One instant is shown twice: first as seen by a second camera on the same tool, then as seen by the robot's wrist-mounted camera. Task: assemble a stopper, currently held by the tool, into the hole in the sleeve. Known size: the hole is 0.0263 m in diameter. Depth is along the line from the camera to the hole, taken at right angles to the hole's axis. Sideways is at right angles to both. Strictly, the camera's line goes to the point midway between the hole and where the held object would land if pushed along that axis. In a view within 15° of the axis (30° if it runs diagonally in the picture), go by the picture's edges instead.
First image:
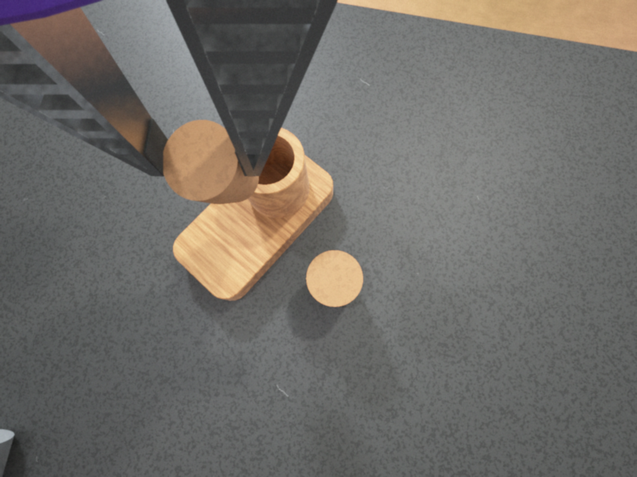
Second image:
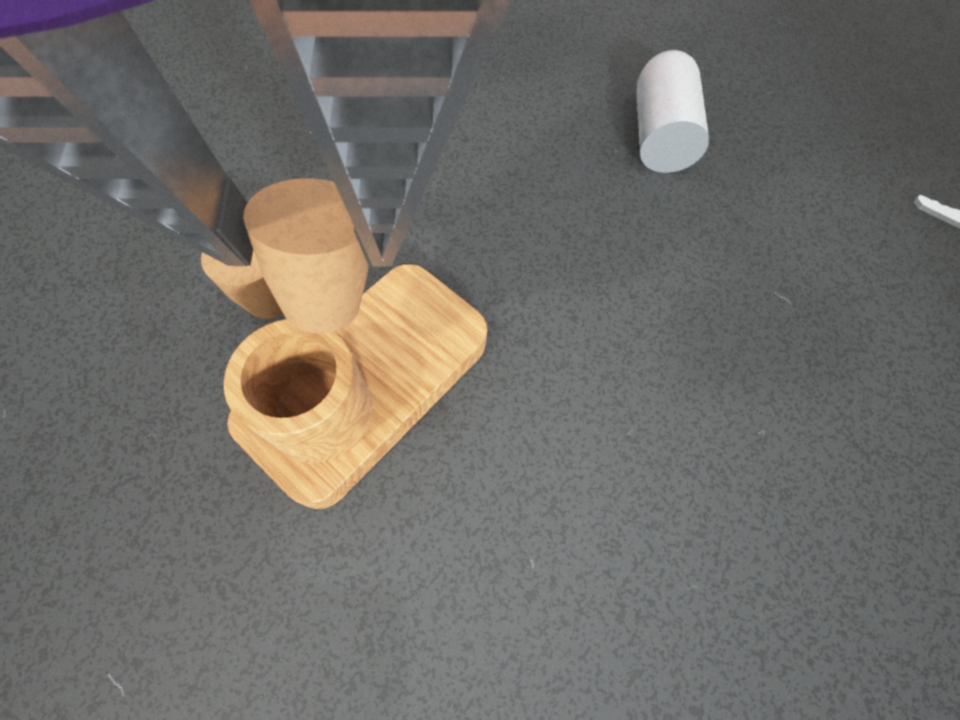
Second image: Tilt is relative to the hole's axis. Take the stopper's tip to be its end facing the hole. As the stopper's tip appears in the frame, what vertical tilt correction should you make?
Tip tilted up
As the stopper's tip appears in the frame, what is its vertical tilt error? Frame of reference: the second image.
Tip tilted down
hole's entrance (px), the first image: (266, 158)
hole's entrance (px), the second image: (289, 373)
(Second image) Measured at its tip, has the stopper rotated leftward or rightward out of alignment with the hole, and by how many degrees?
Leftward, 7°
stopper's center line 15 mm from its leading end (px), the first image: (219, 170)
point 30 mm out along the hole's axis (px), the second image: (247, 322)
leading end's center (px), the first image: (236, 178)
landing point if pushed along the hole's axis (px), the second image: (331, 325)
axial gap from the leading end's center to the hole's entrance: 11.7 mm
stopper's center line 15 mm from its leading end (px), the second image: (316, 263)
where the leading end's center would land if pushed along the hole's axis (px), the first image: (243, 189)
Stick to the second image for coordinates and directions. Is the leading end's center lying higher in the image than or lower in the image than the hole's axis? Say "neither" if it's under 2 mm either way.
higher
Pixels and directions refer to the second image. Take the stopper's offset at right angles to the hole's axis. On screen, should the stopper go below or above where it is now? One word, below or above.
below
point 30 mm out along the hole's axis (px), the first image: (250, 119)
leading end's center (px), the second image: (321, 305)
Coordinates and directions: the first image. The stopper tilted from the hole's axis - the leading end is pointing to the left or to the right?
right
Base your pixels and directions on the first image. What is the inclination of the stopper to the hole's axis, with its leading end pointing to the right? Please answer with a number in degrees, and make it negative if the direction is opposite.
12
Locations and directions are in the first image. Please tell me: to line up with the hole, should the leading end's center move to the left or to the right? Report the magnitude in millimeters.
16.0 mm right
